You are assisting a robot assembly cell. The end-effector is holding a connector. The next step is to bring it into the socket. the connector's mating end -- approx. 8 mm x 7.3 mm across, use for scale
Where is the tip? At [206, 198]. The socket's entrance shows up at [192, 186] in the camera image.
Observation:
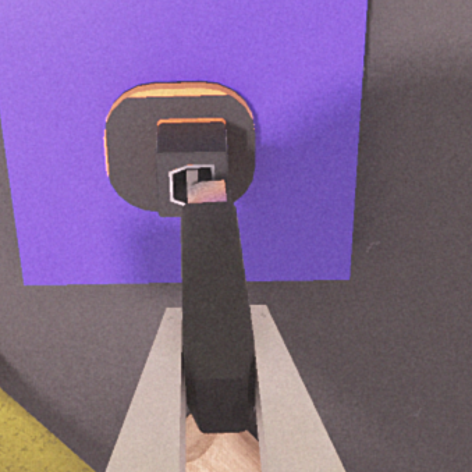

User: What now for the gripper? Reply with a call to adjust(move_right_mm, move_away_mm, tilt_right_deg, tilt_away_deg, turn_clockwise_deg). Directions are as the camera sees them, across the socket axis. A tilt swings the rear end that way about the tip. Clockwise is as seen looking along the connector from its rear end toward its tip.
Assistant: adjust(-2.7, -1.8, -1, 0, 1)
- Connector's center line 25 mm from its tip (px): [212, 279]
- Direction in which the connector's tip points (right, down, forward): [0.00, -0.40, 0.92]
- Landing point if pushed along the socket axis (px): [206, 193]
